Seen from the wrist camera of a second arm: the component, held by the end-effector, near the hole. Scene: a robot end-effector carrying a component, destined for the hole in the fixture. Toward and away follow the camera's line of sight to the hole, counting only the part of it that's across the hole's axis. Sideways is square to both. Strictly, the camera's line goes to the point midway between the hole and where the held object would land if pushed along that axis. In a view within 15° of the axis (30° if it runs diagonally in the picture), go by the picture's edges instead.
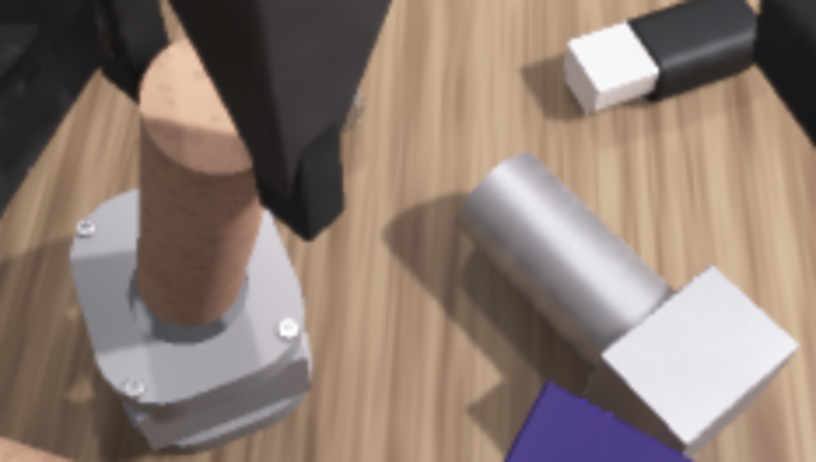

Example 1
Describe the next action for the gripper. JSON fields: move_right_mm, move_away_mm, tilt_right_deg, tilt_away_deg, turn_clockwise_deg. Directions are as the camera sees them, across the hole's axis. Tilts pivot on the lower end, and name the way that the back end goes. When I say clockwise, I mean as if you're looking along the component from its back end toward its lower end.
{"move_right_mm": -1.2, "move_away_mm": 2.0, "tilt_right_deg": -8, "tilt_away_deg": 12, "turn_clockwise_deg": 0}
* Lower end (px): (189, 274)
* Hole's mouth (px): (188, 287)
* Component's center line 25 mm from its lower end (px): (196, 233)
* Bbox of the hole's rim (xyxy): [128, 234, 248, 345]
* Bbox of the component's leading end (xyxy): [137, 225, 242, 326]
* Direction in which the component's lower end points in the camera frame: [-0.14, 0.43, 0.89]
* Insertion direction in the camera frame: [0.06, 0.56, 0.83]
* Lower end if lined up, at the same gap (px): (181, 268)
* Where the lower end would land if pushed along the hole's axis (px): (196, 294)
